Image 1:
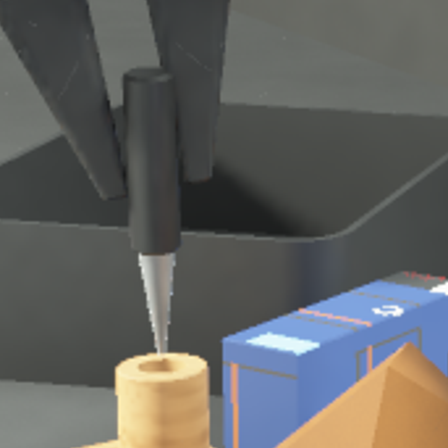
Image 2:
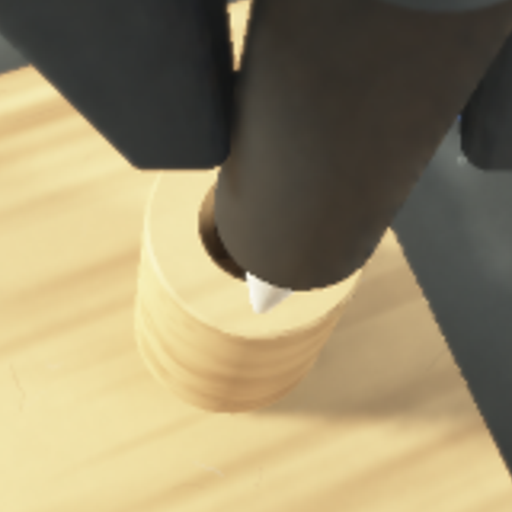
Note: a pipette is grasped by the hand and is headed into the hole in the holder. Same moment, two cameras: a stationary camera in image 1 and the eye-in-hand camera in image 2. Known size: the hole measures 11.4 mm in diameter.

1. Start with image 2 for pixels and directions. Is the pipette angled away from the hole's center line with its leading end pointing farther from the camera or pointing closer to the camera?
Farther
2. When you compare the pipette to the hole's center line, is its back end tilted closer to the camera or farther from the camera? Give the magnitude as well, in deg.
Closer, 4 degrees
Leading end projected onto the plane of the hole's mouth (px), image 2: x=254, y=323
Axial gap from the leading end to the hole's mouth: 6 mm
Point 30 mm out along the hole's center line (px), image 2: x=309, y=74
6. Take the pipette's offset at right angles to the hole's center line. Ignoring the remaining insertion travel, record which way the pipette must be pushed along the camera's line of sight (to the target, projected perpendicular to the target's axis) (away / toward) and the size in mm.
Away, 9 mm
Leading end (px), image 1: x=161, y=355
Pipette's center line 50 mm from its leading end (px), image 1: x=151, y=150
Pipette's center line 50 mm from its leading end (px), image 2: x=355, y=64
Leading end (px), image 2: x=262, y=304
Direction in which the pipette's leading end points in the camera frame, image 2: [-0.15, 0.40, 0.90]
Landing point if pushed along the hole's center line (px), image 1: x=162, y=378
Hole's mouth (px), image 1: x=162, y=366
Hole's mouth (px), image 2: x=260, y=223
